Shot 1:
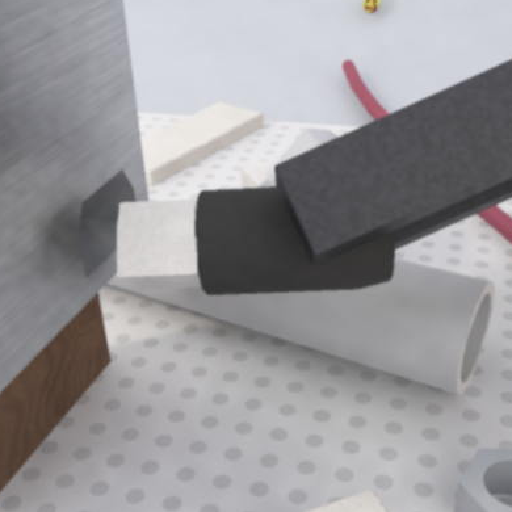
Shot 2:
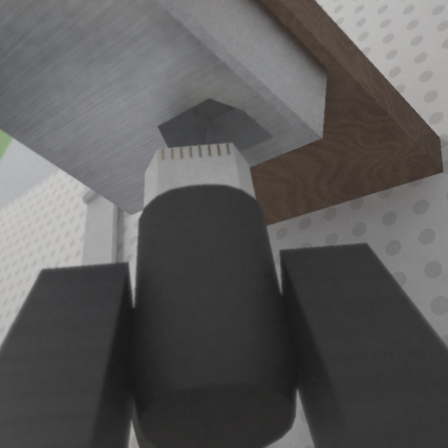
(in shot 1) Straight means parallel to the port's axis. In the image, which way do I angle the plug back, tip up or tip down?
Tip up

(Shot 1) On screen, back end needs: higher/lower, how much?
Lower, 13°

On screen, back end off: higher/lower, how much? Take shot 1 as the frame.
Higher, 13°

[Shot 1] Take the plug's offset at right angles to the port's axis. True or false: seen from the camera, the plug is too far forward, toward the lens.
True

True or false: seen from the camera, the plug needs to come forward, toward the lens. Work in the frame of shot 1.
False

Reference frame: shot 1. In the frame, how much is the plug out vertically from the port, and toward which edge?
4.7 mm, toward the bottom edge

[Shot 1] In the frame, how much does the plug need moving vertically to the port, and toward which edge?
4.7 mm, toward the top edge

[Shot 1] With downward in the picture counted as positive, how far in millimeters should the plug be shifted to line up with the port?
-4.7 mm

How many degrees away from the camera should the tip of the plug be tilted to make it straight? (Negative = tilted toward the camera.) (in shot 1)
17°

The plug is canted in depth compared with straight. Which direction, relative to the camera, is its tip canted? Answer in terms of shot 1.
Toward the camera
